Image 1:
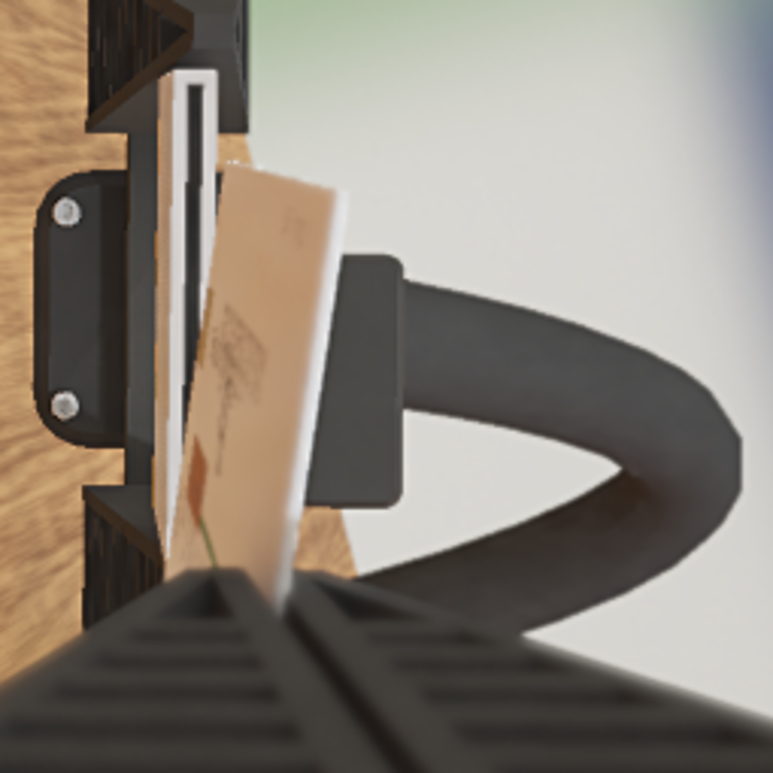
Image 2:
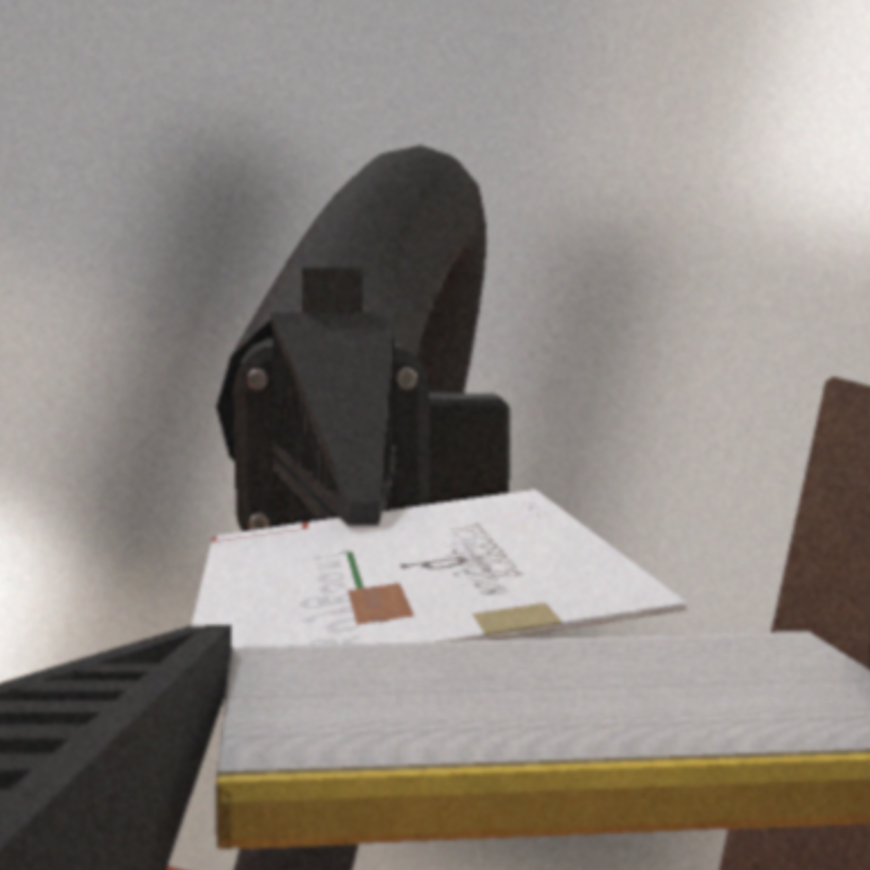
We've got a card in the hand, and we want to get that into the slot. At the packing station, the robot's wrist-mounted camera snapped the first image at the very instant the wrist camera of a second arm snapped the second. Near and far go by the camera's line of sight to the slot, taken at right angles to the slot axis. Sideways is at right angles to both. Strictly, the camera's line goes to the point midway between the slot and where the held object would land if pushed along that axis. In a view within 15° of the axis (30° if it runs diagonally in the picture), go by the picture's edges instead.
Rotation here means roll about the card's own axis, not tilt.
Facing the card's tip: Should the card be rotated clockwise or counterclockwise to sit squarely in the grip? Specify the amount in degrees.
Clockwise, 7°
